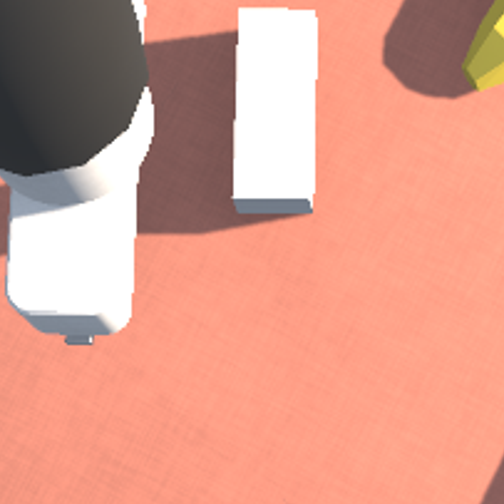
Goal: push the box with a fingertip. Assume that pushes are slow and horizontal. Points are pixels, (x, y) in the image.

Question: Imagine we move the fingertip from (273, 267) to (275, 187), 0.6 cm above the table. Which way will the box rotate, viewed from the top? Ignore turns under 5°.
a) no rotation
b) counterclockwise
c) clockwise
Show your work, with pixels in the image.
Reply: In the image, it goes mostly up.
The center of mass is at (276, 111). Projected to the push's height, it's at (276, 116).
The push's line passes through the center of mass.
Pushing up, through the center of mass, slides it with almost no turn.
Answer: a
